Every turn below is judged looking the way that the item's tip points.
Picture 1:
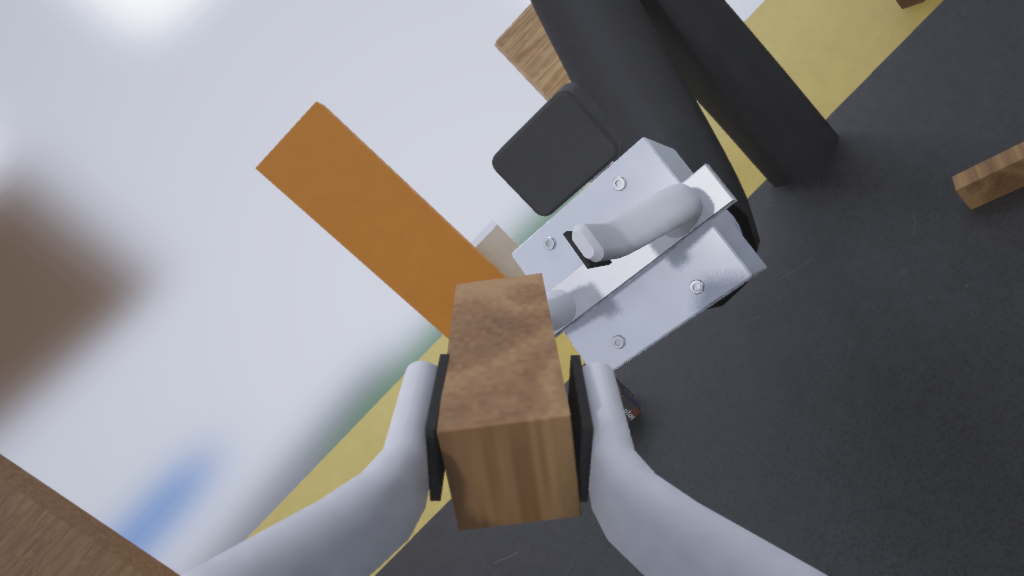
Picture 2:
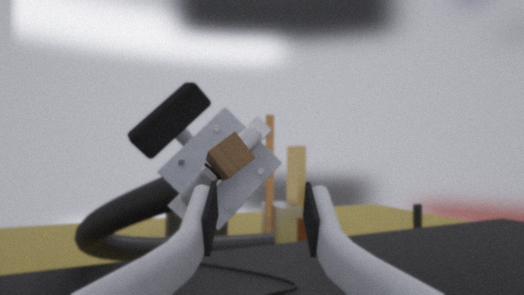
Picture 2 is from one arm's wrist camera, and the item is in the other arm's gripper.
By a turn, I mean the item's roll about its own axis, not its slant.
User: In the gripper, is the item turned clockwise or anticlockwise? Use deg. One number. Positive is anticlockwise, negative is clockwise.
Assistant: 8
